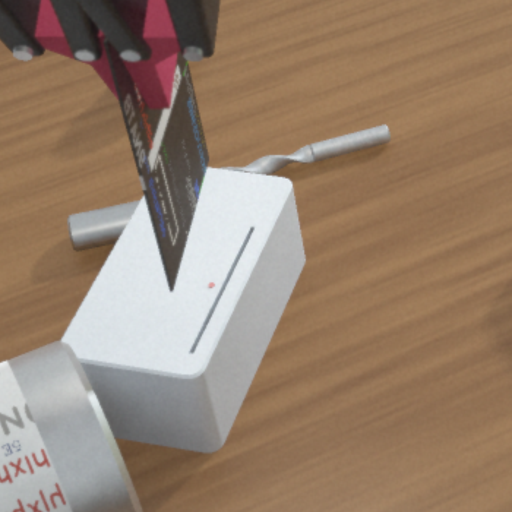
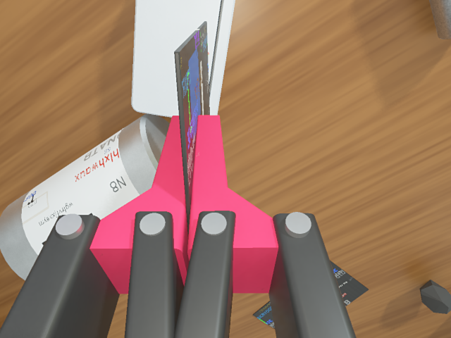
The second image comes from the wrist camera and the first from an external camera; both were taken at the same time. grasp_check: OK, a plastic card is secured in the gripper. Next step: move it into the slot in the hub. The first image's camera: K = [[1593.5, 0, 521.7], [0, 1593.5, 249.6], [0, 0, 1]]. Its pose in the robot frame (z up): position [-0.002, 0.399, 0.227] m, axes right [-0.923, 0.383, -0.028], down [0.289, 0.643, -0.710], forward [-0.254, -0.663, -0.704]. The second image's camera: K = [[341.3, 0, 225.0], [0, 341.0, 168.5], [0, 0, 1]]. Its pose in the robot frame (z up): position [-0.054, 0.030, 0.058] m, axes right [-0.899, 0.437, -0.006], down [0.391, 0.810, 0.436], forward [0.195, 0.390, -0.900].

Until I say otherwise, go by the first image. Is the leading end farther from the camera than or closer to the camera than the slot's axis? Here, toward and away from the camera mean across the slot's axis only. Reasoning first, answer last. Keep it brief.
Leading end at (190, 223), slot at (223, 287)
Gap along the axis ≈ 36.5 mm
Pushed straight in, it lands at (211, 310)
Its miss has a component of 20.1 px closer to the camera
Scale that way ≈ 2.33 px/mm
Offset = 20.1 / 2.33 = 8.6 mm
Answer: Closer
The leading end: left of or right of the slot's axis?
Left
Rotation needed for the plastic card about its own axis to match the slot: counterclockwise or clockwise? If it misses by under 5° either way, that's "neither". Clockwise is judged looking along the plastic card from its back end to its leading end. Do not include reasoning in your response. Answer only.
Clockwise
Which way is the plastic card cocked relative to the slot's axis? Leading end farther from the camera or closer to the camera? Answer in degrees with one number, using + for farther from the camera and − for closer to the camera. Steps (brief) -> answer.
If it were straight, the plastic card would be seen about 48° from end-on
It's seen about 47° from end-on
Its back end leans 48 - 47 = 1° closer to the camera, so its leading end points farther from the camera
Answer: 1
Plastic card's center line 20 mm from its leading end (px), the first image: (178, 171)
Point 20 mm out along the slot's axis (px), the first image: (212, 240)
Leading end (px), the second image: (208, 90)
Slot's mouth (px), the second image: (214, 54)
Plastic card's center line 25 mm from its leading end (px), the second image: (204, 107)
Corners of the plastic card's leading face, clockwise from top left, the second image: (204, 24), (207, 24), (211, 147), (209, 147)
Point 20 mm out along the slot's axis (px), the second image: (212, 60)
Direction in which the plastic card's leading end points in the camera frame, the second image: [0.00, -0.45, 0.90]
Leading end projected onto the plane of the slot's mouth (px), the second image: (211, 74)
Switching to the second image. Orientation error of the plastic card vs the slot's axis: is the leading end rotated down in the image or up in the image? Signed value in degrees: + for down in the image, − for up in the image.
-1
